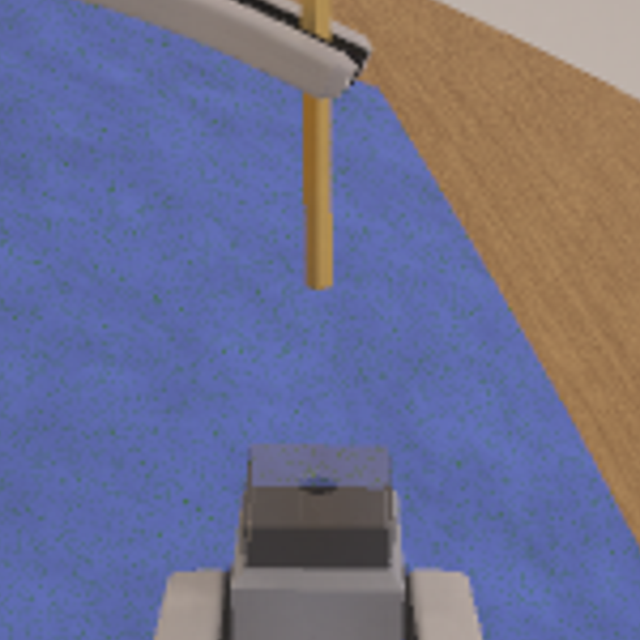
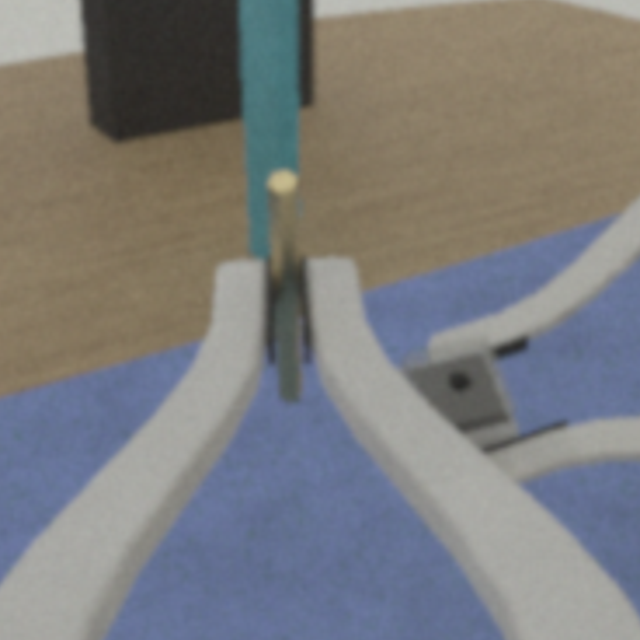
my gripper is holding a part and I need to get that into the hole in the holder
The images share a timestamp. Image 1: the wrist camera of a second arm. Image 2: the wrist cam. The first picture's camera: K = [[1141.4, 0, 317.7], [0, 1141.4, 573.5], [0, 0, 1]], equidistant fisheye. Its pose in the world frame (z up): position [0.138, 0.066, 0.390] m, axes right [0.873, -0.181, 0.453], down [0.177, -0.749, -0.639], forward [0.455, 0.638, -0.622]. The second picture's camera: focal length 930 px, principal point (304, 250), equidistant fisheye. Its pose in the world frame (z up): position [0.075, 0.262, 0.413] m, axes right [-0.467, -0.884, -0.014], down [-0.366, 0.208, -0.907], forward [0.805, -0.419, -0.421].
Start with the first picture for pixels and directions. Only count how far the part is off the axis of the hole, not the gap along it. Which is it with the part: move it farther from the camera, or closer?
Move it closer to the camera, 34.9 mm.

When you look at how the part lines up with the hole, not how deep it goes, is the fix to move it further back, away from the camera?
No

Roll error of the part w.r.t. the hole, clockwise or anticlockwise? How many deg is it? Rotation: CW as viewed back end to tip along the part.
Hard to tell from this view: probably between 24° clockwise and 15° anticlockwise. A closer look or another angle would help.

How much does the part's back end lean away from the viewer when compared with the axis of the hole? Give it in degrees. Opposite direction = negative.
0
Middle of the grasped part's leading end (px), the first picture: (318, 285)
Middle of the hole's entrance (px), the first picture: (318, 483)
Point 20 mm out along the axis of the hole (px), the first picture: (318, 334)
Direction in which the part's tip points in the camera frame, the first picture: [0.01, 0.80, 0.60]
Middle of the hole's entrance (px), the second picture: (460, 381)
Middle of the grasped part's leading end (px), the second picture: (290, 394)
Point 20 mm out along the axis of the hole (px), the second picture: (474, 327)
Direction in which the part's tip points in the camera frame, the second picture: [0.00, 0.60, 0.80]
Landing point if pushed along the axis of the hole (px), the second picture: (291, 422)
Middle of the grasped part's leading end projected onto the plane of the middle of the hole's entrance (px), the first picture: (318, 356)

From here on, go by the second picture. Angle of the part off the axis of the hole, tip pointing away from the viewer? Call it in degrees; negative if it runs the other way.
0
